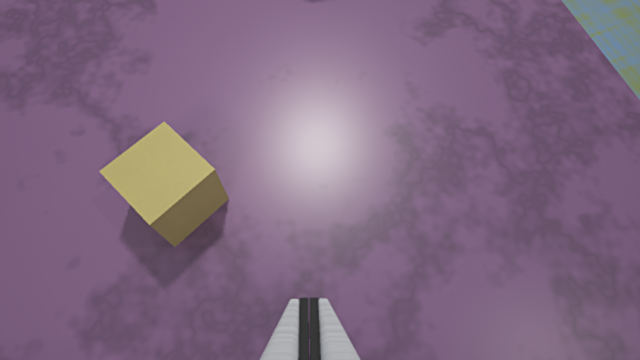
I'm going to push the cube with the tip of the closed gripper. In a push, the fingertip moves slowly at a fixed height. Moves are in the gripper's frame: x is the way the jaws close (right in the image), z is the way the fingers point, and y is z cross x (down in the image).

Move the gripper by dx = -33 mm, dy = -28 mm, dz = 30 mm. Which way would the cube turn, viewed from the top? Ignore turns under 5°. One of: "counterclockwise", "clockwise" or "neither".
counterclockwise

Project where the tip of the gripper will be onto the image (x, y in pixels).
(193, 176)

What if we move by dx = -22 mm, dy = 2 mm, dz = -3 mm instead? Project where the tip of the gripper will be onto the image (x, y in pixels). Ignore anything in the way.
(218, 341)
